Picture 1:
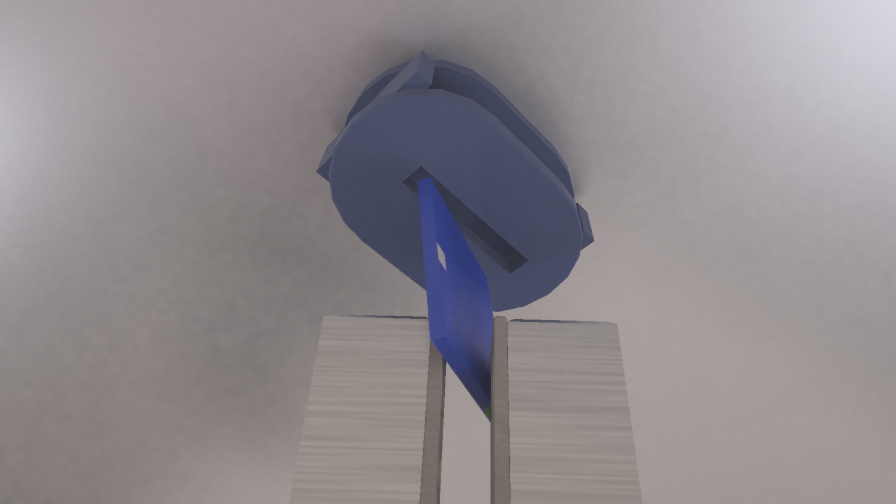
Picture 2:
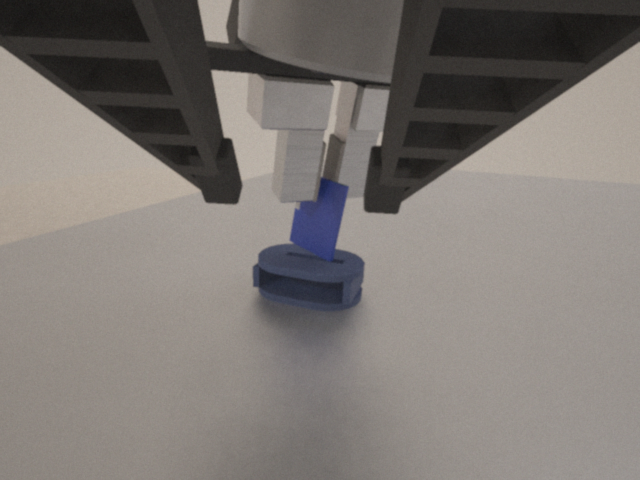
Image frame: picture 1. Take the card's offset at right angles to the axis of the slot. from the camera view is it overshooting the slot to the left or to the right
to the left
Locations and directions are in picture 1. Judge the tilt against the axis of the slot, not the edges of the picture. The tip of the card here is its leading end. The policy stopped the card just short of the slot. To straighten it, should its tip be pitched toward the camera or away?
Its tip should be pitched away from the camera.
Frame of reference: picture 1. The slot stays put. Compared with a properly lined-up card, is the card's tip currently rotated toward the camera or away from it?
The tip is rotated 5° toward the camera.
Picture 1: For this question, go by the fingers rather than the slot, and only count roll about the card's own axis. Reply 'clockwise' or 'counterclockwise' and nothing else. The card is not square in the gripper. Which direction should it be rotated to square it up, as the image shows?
clockwise
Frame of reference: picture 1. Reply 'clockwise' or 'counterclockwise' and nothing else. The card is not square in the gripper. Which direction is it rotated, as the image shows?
counterclockwise
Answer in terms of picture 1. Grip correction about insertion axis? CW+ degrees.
+23°
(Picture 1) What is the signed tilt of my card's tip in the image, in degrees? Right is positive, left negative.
-7°
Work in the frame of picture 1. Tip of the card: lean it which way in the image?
Right
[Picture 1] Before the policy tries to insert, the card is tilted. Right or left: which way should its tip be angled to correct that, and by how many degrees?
Right, 7 degrees
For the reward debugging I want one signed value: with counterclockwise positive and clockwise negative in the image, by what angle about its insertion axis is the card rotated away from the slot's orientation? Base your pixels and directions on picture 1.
-22°
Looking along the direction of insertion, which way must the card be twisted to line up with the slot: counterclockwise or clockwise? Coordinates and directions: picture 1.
counterclockwise
